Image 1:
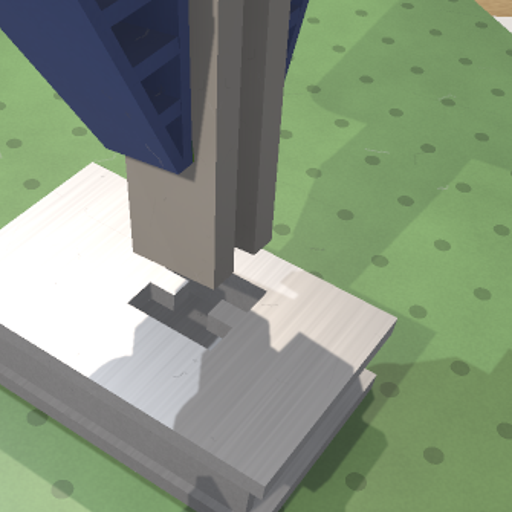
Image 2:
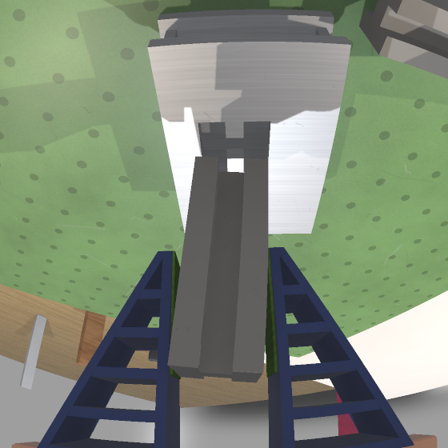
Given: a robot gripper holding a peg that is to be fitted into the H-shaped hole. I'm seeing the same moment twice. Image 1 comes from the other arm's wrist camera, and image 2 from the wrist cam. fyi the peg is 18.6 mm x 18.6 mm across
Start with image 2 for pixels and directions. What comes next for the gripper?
Tilt the peg's rear end 3° to the right and 6° nearer to the camera, pivoting on its tip. Move the peg 1.1 mm to the right. Then guide it straight in.
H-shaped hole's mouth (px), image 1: [198, 297]
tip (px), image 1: [202, 246]
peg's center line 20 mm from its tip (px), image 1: [203, 145]
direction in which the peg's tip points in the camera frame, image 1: [-0.01, 0.65, 0.76]
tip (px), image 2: [231, 179]
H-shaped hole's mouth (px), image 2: [235, 148]
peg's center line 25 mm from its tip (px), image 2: [226, 262]
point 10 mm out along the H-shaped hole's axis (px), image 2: [235, 172]
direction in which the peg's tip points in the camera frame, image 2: [0.11, -0.87, 0.49]
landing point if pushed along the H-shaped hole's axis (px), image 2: [231, 149]
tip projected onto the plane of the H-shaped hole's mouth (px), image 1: [199, 293]
